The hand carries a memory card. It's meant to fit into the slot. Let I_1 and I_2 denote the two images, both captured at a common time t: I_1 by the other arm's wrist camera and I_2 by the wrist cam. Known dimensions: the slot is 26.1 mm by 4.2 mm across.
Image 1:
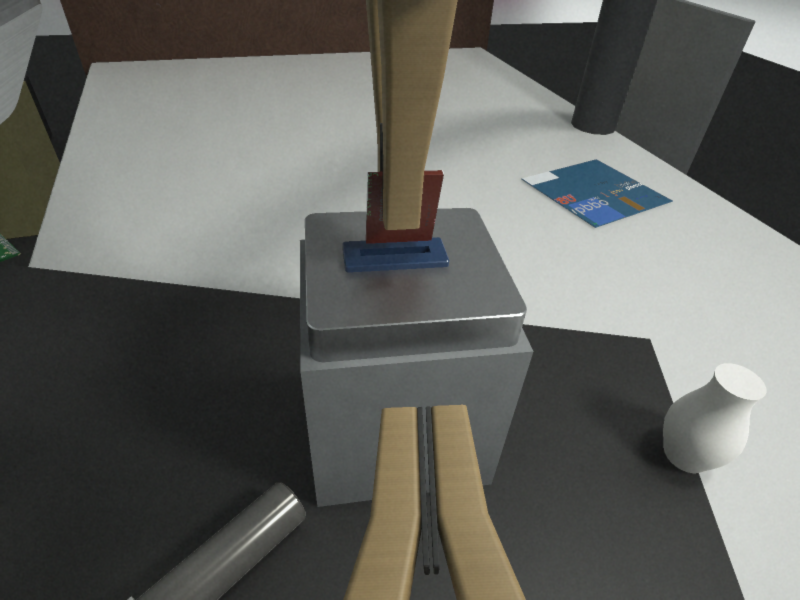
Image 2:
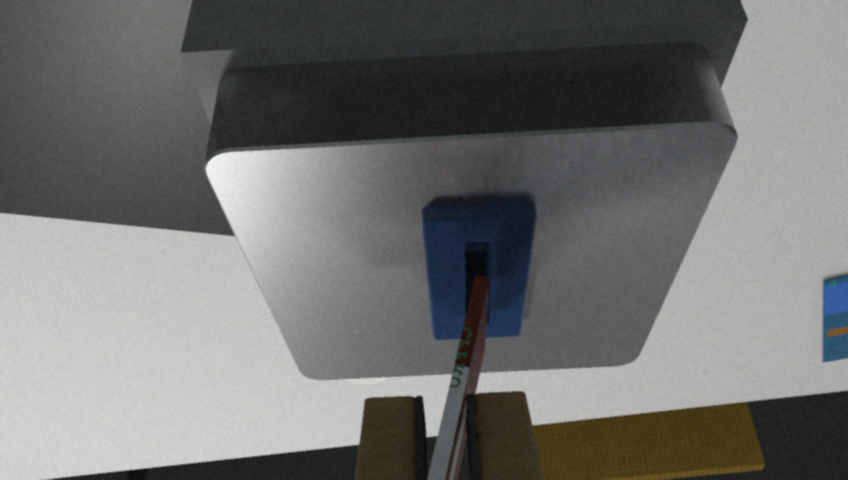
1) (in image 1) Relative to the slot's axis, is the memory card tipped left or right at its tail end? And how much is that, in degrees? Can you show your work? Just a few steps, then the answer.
Leading end at [398, 240]
10 mm back along its center line: [400, 221]
If it were straight, that would be at [400, 216]
The difference has a component of 1.0 px right
At about 2.86 px/mm, that's 1.0 / 2.86 = 0.3 mm
Its tail end leans asin(0.3 / 10) = 2° that way, so its leading end points left
Answer: right, 2°
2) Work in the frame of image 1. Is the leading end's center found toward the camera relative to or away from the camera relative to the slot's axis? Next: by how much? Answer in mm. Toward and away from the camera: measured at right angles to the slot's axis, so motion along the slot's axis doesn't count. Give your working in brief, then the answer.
Image 1: leading end at [398, 240], slot at [395, 250]
Image 2: leading end at [480, 315], slot at [478, 286]
Let g be the gap along the axis, d the offset away from image 1's camera, and s the offset to the right in image 1
s ≈ 1.0 mm
In image 1 it looks 3.9 mm out along the axis: 0.82 g + 0.58 d = 3.9
In image 2 it looks 0.0 mm across the axis (right is positive): 0.97 d - 0.23 s = 0.0
Solving: g = 4.6 mm, d = 0.2 mm
Answer: away, 0.2 mm
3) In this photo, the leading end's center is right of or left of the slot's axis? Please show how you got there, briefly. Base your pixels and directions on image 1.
Leading end at [398, 240], slot at [395, 250]
Gap along the axis ≈ 4.6 mm
Pushed straight in, it lands at [398, 250]
Its miss has a component of 2.8 px right
Scale that way ≈ 2.7 px/mm
Offset = 2.8 / 2.7 = 1.0 mm
Answer: right
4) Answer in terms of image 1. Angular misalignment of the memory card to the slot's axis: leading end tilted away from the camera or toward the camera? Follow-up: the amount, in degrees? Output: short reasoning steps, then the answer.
Leading end at [398, 240]
10 mm back along its center line: [400, 221]
If it were straight, that would be at [400, 216]
The difference has a component of 3.9 px toward the camera
At about 1.52 px/mm, that's 3.9 / 1.52 = 2.6 mm
Its tail end leans asin(2.6 / 10) = 15° that way, so its leading end points away from the camera
Answer: away, 15°
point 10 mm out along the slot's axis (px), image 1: [396, 227]
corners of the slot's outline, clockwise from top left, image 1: [359, 249], [428, 246], [430, 252], [360, 255]
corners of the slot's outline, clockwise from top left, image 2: [465, 242], [493, 241], [489, 323], [465, 324]
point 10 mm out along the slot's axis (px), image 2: [482, 343]
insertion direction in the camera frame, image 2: [-0.03, -0.83, 0.56]
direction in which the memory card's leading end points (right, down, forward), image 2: [0.23, -0.81, 0.54]
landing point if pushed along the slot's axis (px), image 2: [478, 290]
